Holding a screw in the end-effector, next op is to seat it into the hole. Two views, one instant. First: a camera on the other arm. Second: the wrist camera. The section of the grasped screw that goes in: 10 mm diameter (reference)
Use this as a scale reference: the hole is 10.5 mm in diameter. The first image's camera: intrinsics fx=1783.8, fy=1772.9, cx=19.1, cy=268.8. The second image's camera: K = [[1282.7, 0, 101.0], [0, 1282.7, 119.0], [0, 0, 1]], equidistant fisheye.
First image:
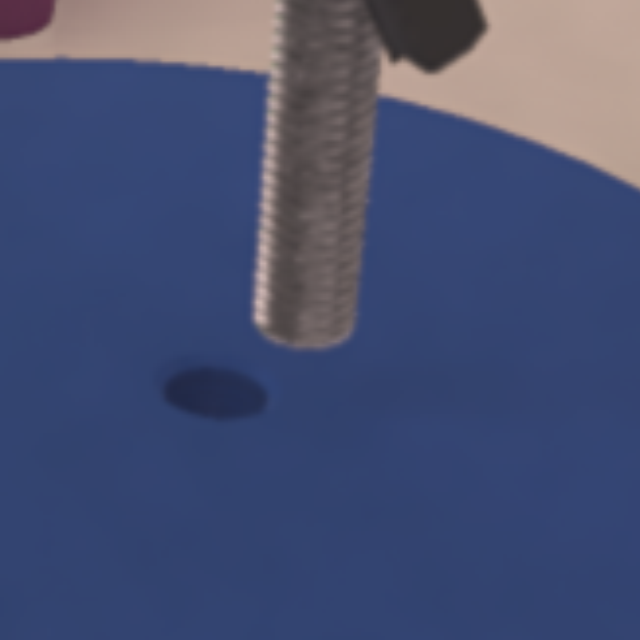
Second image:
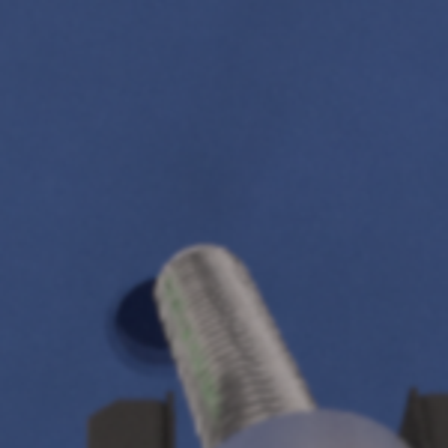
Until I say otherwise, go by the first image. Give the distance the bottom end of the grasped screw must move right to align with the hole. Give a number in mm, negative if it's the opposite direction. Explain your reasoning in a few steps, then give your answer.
Tip at (304, 322), hole at (216, 384)
Gap along the axis ≈ 8.3 mm
Pushed straight in, it lands at (295, 394)
Its miss has a component of 79.0 px right
Scale that way ≈ 10.07 px/mm
Offset = 79.0 / 10.07 = 7.8 mm
Answer: -7.8
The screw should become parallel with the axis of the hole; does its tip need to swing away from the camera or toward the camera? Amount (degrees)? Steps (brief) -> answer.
If it were straight, the screw would be seen about 61° from end-on
It's seen about 54° from end-on
Its tail end leans 61 - 54 = 7° toward the camera, so its tip points away from the camera
Answer: 7 degrees toward
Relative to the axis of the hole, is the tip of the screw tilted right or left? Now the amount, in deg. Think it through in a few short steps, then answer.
Tip at (304, 322)
30 mm back along its center line: (326, 50)
If it were straight, that would be at (340, 34)
The difference has a component of 12.7 px left
At about 11.37 px/mm, that's 12.7 / 11.37 = 1.1 mm
Its tail end leans asin(1.1 / 30) = 2° that way, so its tip points right
Answer: 2 degrees right
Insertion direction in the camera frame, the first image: [-0.03, 0.88, 0.47]
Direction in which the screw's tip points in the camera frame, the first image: [0.03, 0.82, 0.57]
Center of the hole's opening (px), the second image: (162, 325)
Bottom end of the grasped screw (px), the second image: (202, 287)
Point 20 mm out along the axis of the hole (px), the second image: (168, 388)
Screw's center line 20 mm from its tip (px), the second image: (236, 369)
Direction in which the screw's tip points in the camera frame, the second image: [-0.08, -0.25, 0.97]
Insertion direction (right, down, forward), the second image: [0.02, -0.15, 0.99]
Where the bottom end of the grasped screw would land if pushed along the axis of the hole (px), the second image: (197, 266)
